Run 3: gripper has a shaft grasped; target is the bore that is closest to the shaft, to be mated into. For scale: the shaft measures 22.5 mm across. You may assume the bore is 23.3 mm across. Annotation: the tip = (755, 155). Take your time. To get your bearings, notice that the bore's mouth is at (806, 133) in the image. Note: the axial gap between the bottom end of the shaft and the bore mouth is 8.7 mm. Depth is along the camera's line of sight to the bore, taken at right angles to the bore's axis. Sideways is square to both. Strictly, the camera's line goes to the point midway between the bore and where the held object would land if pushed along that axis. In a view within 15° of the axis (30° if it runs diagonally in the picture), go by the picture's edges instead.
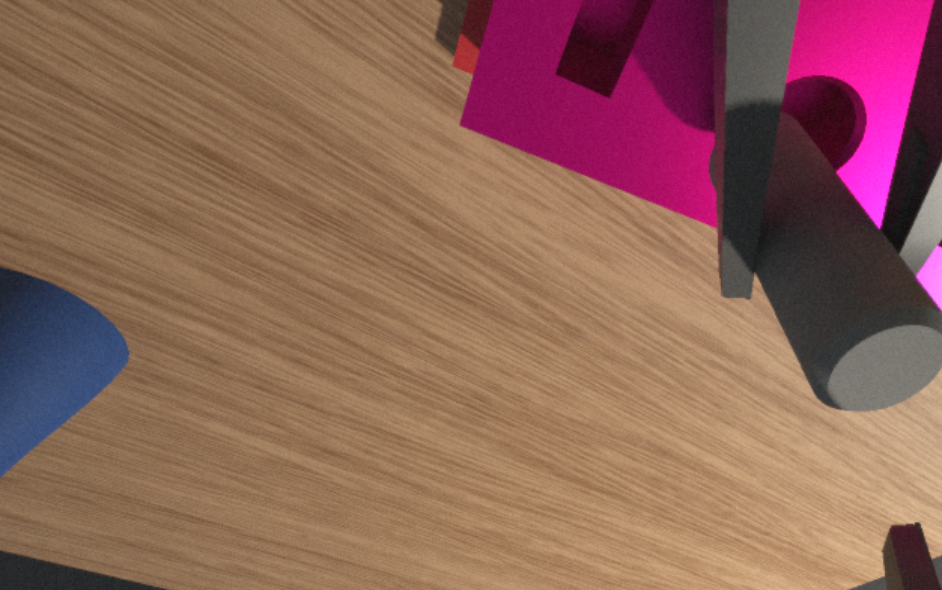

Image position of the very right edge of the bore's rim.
(857, 115)
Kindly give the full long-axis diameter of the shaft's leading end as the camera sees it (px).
87
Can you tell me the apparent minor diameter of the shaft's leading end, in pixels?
69
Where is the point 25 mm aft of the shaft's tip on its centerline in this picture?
(792, 215)
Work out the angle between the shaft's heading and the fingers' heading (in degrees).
87
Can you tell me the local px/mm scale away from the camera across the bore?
3.8
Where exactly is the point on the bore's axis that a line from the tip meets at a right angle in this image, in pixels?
(812, 153)
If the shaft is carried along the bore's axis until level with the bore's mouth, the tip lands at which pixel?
(750, 135)
